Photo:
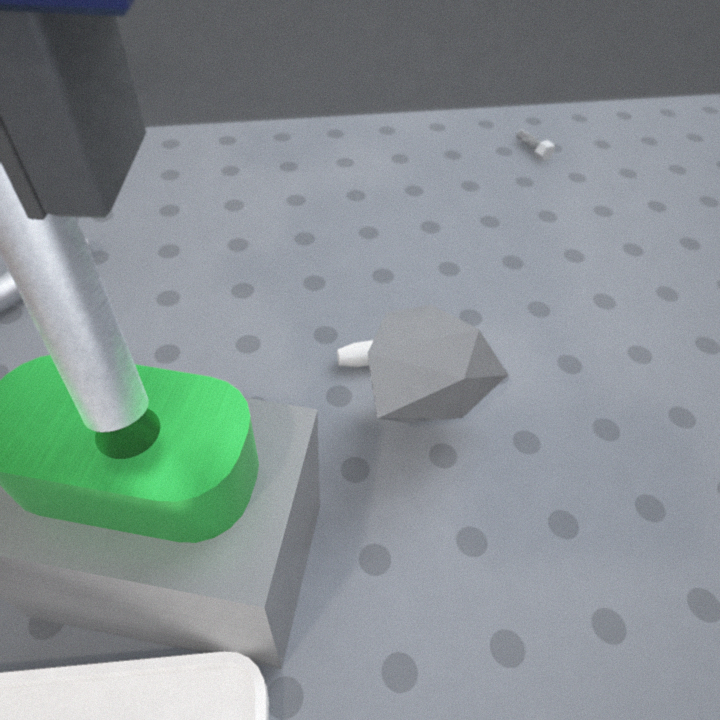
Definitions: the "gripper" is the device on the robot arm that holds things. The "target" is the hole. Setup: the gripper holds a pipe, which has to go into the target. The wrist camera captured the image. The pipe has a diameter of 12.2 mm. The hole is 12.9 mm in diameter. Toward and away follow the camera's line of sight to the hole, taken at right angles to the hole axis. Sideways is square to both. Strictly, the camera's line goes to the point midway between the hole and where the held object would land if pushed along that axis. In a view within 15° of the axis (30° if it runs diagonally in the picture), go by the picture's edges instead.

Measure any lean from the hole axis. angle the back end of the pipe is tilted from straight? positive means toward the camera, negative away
-15°
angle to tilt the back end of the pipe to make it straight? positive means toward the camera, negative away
+15°
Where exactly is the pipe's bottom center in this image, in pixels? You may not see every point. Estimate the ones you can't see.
x=116, y=409
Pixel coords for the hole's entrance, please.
x=128, y=431
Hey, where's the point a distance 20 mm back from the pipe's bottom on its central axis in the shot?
x=78, y=323
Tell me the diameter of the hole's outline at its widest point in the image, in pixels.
68
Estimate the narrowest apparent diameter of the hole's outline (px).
50
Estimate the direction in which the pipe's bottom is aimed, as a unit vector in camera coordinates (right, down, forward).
[0.07, 0.80, 0.60]
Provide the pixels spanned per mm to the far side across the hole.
3.9
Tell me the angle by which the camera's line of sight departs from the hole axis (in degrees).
37
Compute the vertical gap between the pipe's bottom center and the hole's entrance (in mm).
8
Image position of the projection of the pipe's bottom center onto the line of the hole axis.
x=117, y=409
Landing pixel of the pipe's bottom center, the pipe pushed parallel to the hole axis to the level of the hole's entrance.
x=127, y=431
